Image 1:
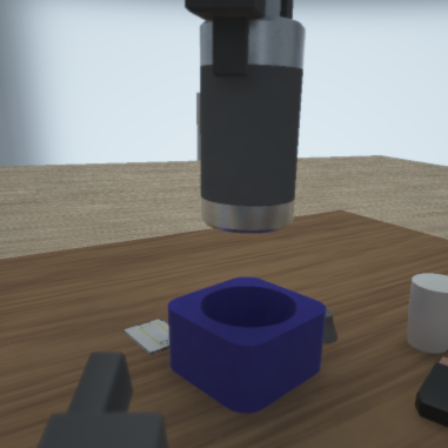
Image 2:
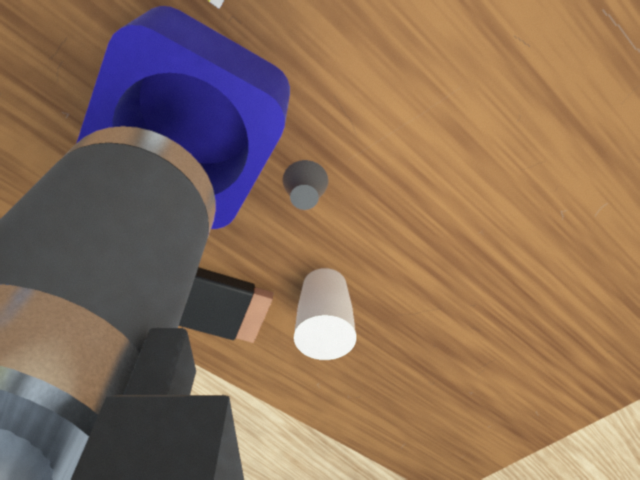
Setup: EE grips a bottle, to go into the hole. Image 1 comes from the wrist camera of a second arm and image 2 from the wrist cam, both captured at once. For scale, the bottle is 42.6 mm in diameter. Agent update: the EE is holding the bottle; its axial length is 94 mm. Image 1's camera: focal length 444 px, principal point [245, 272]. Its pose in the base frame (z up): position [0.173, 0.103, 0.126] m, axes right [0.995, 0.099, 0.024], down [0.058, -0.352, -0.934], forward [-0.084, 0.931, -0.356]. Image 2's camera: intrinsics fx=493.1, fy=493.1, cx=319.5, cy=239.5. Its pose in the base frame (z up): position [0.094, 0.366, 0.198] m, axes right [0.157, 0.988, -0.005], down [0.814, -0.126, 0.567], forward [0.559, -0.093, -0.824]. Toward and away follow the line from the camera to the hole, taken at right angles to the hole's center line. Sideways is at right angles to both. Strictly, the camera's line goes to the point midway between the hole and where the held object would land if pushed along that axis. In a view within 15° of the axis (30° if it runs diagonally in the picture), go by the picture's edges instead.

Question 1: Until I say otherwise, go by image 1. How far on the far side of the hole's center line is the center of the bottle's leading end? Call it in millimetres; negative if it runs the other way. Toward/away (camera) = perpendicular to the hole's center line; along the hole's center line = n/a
-0.5
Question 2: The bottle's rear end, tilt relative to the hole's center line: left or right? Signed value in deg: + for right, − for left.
0
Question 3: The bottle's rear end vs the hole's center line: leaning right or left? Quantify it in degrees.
0°
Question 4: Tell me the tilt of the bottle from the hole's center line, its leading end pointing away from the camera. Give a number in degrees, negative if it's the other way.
0
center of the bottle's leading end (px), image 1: [247, 222]
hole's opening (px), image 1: [248, 304]
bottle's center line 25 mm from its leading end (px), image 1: [248, 167]
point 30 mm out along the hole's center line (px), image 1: [250, 247]
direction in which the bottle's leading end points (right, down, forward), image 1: [-0.03, 0.93, 0.36]
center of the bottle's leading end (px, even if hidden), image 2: [142, 194]
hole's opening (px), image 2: [181, 140]
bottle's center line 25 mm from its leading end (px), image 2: [111, 245]
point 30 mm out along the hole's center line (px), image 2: [158, 179]
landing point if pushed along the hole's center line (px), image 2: [178, 136]
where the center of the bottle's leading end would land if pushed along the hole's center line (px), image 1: [244, 305]
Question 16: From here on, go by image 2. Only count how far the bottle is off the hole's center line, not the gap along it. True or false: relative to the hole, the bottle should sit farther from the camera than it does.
True
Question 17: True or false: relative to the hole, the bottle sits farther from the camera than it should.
False
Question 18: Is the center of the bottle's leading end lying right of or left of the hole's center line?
left
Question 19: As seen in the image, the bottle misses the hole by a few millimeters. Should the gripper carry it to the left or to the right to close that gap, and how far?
To the right, 1.7 mm
